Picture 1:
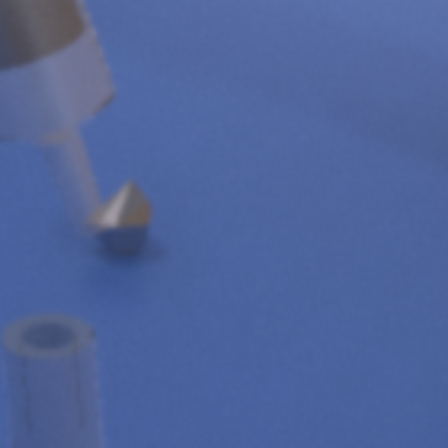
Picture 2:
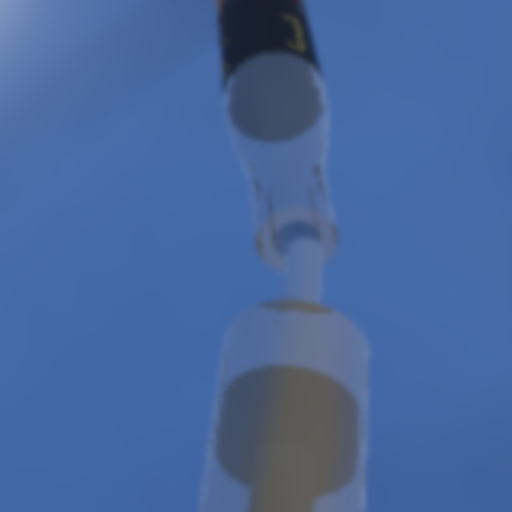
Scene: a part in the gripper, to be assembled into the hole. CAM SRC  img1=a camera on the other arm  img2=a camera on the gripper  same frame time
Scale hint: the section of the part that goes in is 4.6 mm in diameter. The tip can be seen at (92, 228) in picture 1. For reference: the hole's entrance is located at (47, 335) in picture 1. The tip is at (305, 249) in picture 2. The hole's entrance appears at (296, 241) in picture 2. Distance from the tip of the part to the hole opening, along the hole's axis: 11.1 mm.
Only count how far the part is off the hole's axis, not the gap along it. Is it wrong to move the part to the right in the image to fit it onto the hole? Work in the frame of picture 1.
Yes

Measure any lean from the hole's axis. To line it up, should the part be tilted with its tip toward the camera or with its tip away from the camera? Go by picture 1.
Tilt it 3° with its tip away from the camera.

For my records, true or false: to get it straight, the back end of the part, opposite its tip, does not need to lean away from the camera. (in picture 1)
True

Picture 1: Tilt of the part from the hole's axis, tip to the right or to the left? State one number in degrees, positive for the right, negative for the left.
+15

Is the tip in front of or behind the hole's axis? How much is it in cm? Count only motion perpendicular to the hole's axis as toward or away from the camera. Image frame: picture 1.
0.3 cm behind
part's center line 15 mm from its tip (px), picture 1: (46, 103)
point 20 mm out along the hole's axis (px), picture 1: (32, 165)
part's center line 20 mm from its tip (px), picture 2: (291, 393)
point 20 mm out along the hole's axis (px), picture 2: (313, 343)
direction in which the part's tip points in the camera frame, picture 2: [0.17, -0.65, 0.74]
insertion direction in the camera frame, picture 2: [0.03, -0.47, 0.88]
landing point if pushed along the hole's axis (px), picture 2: (296, 197)
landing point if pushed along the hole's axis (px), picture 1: (99, 321)

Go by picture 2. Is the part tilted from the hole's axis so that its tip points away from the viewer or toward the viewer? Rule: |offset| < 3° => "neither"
toward

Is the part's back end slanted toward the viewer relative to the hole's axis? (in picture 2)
no
